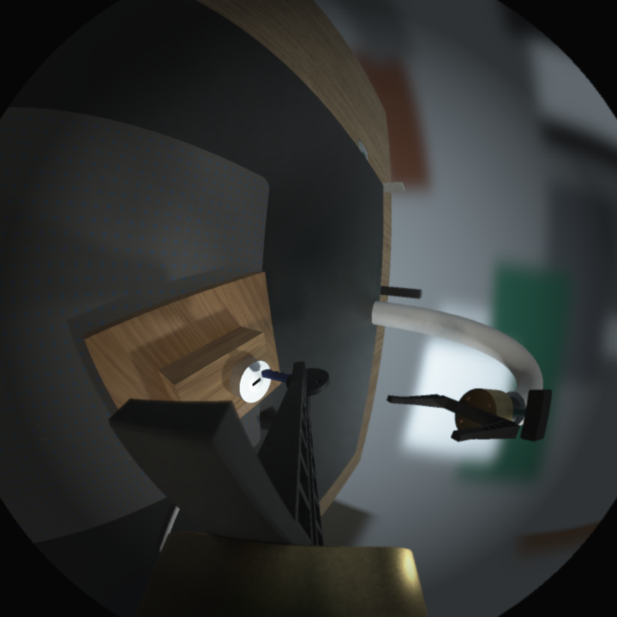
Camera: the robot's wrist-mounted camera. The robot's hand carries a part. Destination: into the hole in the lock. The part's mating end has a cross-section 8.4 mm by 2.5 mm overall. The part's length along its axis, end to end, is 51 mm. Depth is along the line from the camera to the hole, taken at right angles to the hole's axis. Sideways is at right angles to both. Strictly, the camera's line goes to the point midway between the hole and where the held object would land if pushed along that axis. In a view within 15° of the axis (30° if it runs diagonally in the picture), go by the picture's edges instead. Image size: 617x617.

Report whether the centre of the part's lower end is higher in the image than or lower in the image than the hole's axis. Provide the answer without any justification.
Higher

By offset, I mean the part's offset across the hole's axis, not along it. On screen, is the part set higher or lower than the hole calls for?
higher

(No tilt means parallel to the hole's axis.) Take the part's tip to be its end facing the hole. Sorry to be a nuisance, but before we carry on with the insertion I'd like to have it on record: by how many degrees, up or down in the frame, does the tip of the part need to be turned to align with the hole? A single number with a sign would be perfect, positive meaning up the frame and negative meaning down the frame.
+6°

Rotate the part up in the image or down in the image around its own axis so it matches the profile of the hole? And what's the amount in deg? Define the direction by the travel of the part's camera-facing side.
Can't tell exactly from this view: somewhere between 3 degrees up and 28 degrees down. A closer look or another angle would help.

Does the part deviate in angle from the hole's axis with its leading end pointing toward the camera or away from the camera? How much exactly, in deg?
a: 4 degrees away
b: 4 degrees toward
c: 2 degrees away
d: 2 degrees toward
a

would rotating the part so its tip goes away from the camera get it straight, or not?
no

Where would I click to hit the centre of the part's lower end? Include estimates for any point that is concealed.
(262, 372)

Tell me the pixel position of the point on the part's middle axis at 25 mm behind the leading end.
(290, 378)

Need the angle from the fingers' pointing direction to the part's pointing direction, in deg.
60

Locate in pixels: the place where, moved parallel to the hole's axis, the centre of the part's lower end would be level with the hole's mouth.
(260, 371)
